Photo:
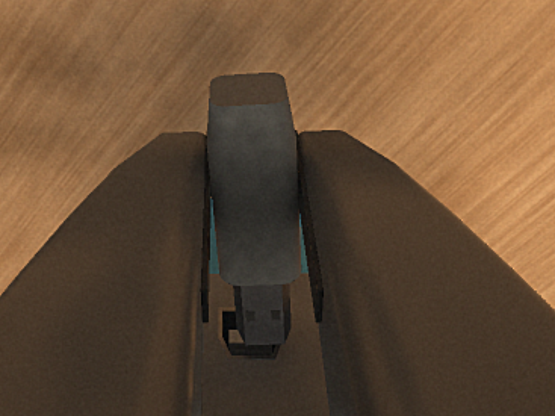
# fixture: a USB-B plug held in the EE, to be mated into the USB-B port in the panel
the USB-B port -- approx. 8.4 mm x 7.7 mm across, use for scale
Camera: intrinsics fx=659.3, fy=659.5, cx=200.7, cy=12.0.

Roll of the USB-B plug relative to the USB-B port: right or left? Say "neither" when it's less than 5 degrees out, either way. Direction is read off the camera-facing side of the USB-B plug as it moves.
neither
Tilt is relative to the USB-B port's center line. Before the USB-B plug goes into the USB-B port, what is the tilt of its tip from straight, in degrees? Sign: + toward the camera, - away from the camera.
+4°
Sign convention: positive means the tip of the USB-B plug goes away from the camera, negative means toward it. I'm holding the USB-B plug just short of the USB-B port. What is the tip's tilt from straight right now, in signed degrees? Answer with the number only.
-4
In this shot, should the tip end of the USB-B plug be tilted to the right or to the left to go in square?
It should be tilted to the left.
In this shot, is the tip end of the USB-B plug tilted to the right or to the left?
It's tilted to the right.
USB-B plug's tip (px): (263, 325)
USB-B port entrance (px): (250, 332)
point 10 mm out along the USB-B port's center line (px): (250, 283)
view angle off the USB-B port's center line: 39 degrees
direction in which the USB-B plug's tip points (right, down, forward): [0.09, 0.93, 0.36]
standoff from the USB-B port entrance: 1.7 mm
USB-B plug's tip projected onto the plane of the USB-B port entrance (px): (263, 333)
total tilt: 5 degrees
